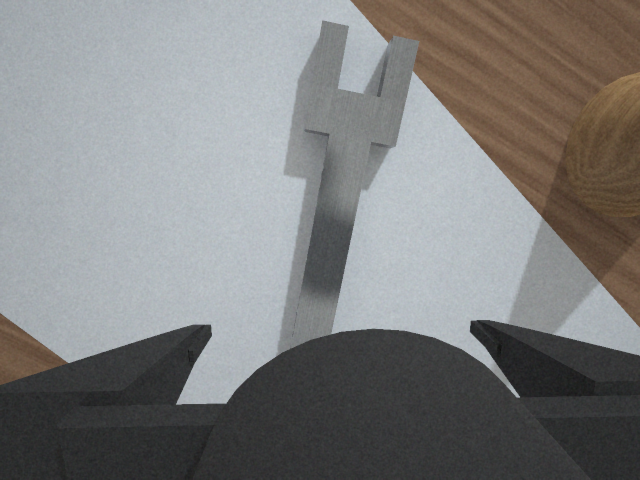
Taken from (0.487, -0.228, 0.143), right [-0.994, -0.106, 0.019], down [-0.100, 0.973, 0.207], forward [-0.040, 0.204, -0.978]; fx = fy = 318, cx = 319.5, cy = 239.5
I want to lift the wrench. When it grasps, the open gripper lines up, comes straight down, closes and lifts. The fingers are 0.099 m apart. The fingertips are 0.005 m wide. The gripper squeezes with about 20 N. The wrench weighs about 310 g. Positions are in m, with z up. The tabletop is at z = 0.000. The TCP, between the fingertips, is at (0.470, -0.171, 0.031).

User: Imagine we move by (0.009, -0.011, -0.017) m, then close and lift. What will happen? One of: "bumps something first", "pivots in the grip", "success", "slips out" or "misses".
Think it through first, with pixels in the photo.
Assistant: Open fingertips: (204, 285) and (435, 282)
Their height above the table: 0.014 m
Way in: clear.
Between the pads: nothing. They close 0.004 m short of it.
Answer: misses
